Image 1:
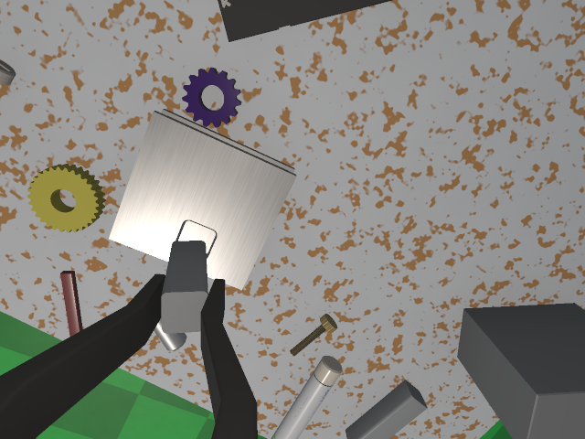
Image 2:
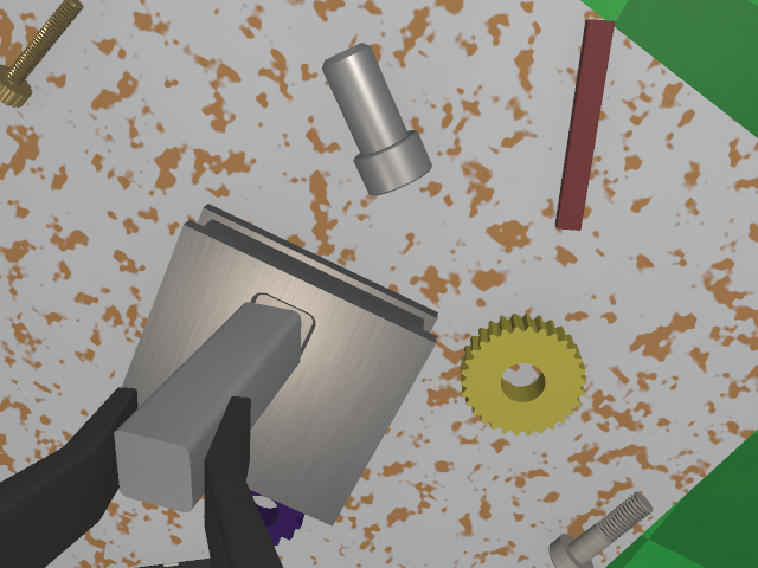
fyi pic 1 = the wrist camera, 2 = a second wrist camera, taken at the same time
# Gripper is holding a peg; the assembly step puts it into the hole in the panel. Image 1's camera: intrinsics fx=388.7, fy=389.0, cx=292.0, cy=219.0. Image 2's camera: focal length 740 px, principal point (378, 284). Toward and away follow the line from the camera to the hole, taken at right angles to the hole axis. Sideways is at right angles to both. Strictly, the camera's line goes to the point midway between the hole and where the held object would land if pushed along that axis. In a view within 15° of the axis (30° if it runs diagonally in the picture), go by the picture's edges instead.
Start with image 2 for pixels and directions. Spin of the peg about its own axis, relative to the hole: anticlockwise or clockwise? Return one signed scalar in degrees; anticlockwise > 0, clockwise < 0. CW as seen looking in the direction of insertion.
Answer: +21
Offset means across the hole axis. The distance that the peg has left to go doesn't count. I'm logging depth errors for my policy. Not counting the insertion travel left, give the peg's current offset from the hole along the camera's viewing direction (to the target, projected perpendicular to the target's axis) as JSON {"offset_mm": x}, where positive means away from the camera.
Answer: {"offset_mm": -4.7}
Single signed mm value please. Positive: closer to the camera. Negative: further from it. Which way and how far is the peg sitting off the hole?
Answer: 4.7
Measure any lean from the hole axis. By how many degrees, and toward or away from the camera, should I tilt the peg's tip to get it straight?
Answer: 8 degrees, away from the camera.
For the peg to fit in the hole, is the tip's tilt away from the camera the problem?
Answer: No
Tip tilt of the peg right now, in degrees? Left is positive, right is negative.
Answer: -8°
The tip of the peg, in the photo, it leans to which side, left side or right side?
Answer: right
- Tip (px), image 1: (188, 256)
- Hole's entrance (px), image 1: (195, 240)
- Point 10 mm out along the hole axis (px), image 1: (192, 247)
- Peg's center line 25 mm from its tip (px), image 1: (187, 275)
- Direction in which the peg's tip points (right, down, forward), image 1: [-0.23, -0.27, 0.94]
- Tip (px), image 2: (271, 334)
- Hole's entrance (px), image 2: (275, 331)
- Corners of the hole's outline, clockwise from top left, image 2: (258, 292), (315, 319), (291, 368), (235, 342)
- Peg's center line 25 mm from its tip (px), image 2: (229, 382)
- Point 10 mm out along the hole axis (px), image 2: (266, 346)
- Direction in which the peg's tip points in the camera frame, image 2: [0.27, -0.40, 0.87]
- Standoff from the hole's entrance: 11.0 mm
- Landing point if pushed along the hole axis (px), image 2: (280, 317)
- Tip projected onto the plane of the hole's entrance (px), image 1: (193, 247)
